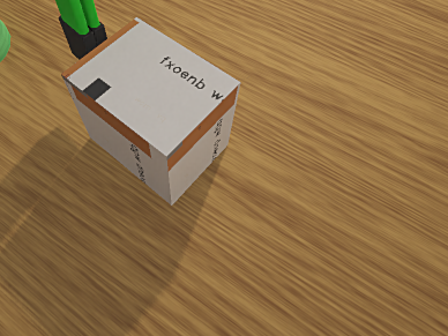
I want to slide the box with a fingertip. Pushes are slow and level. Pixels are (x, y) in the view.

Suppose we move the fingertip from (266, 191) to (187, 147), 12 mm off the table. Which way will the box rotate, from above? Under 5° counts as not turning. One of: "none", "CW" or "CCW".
none
